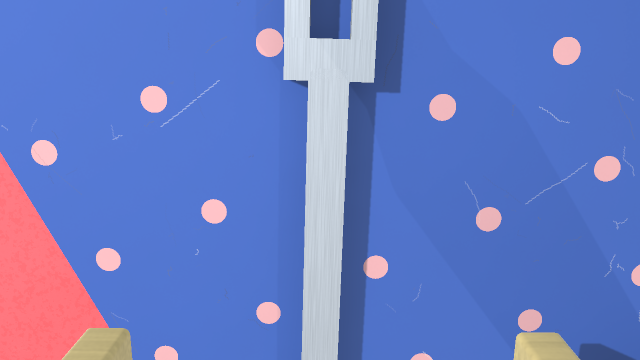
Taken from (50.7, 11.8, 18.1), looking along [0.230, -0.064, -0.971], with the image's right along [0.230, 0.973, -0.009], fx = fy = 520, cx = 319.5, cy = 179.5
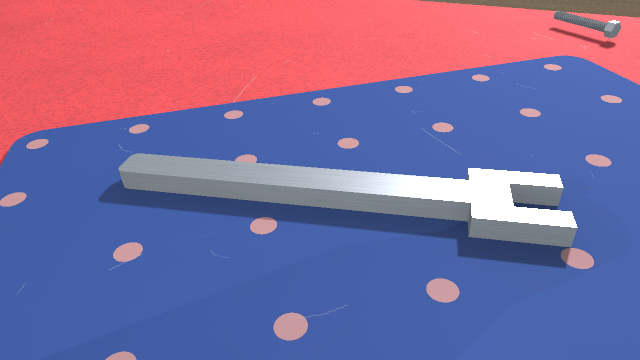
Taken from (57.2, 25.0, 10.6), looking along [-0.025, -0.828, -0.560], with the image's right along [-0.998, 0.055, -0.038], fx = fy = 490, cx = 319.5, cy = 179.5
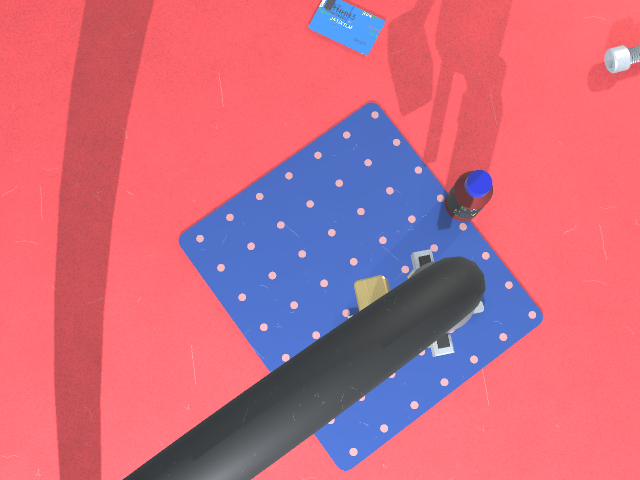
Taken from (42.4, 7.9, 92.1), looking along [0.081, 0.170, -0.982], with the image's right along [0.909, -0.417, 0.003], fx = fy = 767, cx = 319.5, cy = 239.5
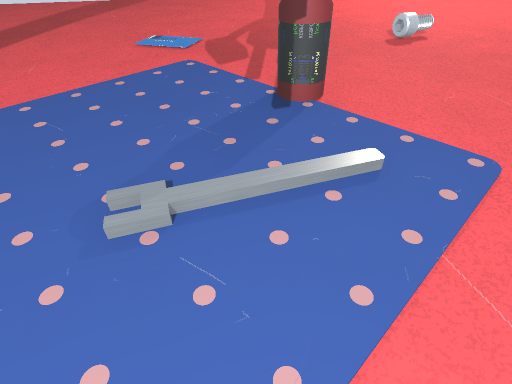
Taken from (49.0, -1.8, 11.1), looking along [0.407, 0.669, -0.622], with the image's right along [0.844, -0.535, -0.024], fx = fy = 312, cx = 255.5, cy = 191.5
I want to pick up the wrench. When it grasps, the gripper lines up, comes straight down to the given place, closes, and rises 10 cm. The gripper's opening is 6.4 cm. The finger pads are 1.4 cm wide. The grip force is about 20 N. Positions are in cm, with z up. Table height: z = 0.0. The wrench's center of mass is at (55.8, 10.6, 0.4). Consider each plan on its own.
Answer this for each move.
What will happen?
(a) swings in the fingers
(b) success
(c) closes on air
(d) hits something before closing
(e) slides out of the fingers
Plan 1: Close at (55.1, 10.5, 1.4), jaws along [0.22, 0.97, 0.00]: c
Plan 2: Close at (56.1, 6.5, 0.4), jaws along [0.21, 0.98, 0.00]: d
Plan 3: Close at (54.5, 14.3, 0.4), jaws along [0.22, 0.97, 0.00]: d
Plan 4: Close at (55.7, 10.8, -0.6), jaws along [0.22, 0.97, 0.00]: d
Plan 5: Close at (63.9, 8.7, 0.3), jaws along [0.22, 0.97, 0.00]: b
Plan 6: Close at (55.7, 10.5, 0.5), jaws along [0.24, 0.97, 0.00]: b
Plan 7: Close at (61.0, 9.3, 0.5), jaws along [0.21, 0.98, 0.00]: b
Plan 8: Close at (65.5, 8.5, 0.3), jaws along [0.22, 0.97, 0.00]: c
